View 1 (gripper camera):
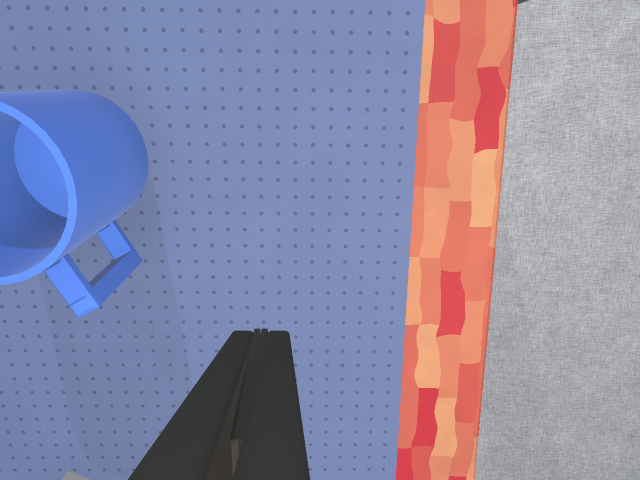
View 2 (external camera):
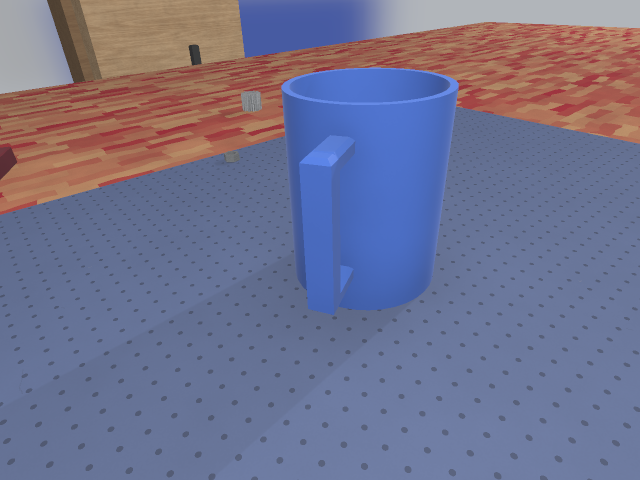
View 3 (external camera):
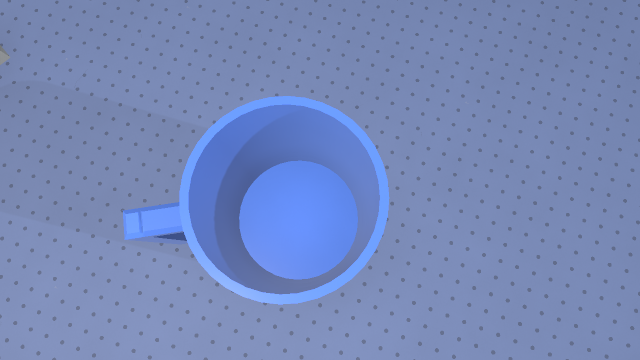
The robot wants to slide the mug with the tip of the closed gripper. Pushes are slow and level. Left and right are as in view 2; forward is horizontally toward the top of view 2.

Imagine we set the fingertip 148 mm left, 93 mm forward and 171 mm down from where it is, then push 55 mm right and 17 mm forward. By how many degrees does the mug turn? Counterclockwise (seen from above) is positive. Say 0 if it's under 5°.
-26
